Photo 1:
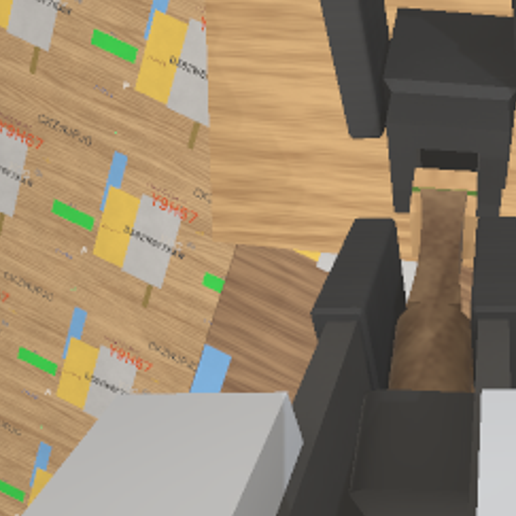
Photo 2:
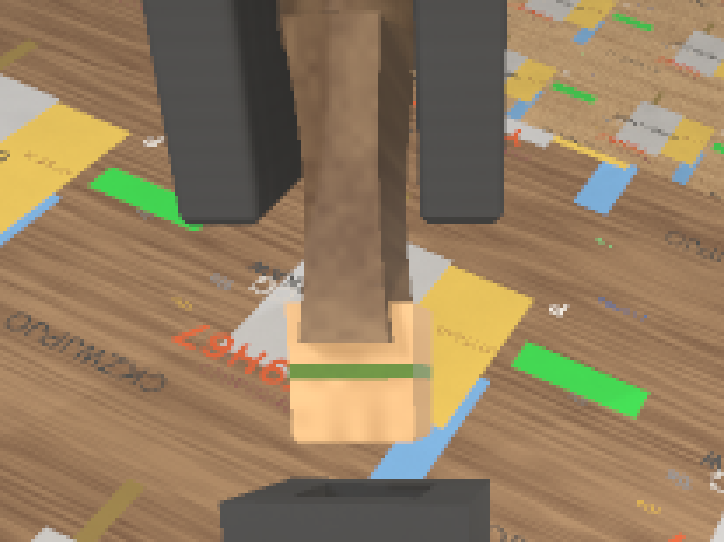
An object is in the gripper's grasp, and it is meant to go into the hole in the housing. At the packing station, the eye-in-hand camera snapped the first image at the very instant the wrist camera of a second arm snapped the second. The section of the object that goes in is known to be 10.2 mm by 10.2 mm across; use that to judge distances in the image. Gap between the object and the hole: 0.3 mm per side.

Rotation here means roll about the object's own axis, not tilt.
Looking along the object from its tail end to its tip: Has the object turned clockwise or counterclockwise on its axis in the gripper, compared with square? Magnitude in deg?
clockwise, 6°
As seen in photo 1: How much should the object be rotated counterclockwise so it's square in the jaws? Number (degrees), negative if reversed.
6
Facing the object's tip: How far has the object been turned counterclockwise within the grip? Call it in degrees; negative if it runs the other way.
6
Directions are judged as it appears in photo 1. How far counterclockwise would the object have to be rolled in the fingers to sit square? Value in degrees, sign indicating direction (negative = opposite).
6
